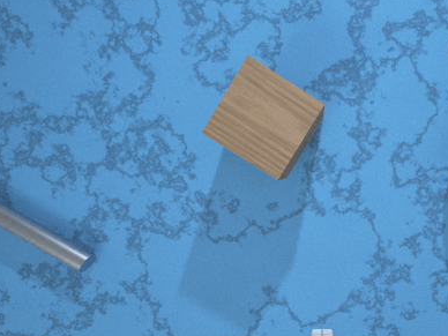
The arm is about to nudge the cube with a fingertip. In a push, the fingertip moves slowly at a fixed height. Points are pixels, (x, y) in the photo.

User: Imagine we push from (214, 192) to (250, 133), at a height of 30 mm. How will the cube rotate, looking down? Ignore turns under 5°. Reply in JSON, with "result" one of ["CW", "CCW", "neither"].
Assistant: {"result": "CW"}
